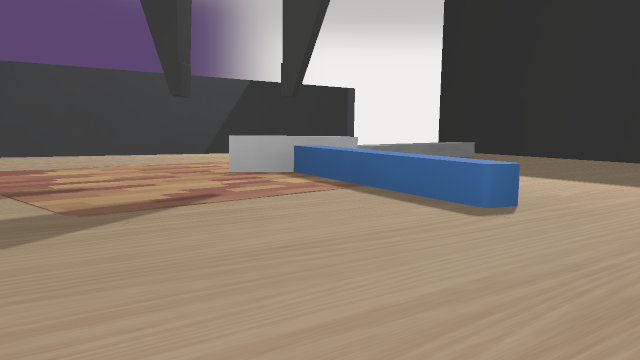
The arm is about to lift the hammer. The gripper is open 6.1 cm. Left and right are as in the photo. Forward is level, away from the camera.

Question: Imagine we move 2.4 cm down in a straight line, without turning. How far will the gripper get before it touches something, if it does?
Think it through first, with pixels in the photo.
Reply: Path of the gripper's tip: (234, 97) to (234, 138)
Height above the table: 5.2 cm to 2.8 cm
Nothing is in the way.
Answer: All the way
